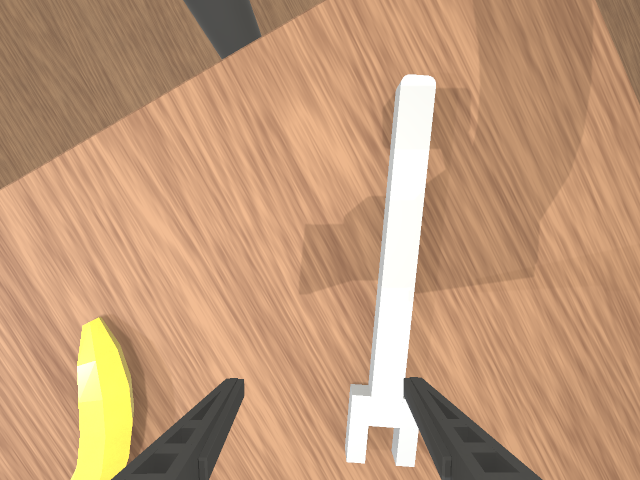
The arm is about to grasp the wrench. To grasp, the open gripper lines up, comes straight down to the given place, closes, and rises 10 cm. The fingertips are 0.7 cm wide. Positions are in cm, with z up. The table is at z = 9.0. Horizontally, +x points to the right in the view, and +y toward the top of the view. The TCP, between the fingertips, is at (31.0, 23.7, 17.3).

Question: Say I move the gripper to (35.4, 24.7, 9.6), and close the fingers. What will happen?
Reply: It's held firmly, and lifts cleanly.

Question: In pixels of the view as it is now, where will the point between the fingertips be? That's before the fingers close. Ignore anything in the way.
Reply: (392, 298)

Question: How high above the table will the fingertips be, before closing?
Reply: 0.6 cm

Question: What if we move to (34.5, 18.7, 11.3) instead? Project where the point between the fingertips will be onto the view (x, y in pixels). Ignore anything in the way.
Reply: (383, 405)

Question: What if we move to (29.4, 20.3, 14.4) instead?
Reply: (290, 416)

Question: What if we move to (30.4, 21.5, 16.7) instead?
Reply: (309, 430)

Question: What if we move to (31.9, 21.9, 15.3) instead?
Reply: (345, 399)
